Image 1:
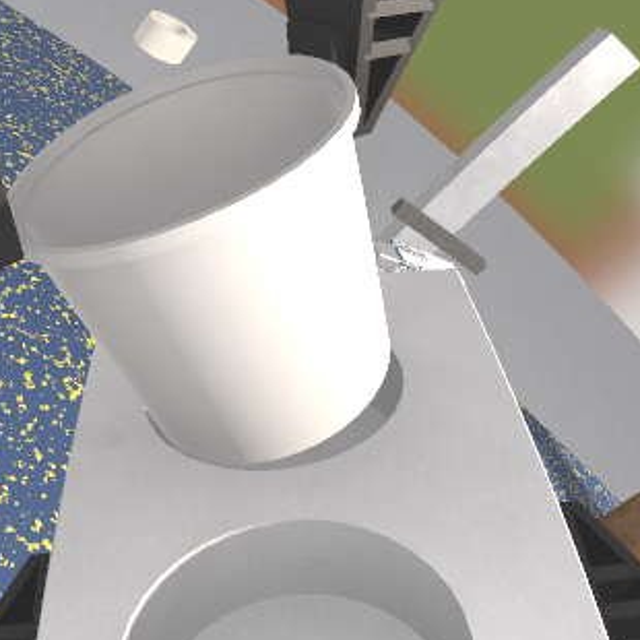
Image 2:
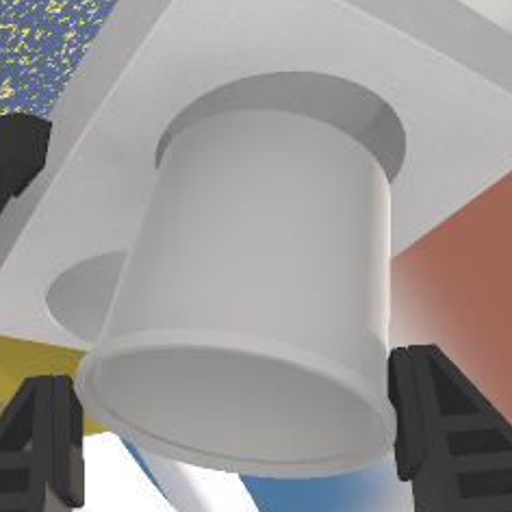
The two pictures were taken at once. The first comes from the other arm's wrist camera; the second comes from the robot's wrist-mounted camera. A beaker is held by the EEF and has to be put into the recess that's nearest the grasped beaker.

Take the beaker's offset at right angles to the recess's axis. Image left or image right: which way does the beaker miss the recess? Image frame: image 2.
Image left

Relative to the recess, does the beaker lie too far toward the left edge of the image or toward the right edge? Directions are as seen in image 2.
It lies too far toward the left edge.

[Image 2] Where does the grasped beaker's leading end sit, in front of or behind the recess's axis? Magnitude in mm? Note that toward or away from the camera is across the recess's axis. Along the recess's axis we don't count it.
Behind, 1.6 mm

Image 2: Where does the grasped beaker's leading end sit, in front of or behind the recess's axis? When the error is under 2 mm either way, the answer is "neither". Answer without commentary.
neither

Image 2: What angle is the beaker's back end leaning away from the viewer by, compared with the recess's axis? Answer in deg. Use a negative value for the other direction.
-2

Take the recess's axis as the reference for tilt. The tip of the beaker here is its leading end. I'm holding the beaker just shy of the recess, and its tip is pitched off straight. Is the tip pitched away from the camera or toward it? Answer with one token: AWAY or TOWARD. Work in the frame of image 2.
AWAY

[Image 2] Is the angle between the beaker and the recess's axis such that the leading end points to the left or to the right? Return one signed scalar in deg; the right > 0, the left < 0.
13
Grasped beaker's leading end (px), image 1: [267, 366]
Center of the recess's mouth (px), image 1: [272, 380]
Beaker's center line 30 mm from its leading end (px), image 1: [198, 202]
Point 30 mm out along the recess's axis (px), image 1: [252, 203]
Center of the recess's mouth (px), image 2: [281, 161]
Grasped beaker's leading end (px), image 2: [274, 190]
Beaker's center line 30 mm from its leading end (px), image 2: [244, 357]
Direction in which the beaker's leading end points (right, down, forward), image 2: [0.15, -0.91, 0.38]
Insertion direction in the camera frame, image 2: [-0.09, -0.92, 0.38]
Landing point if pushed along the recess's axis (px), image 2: [271, 169]
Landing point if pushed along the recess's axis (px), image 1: [270, 389]
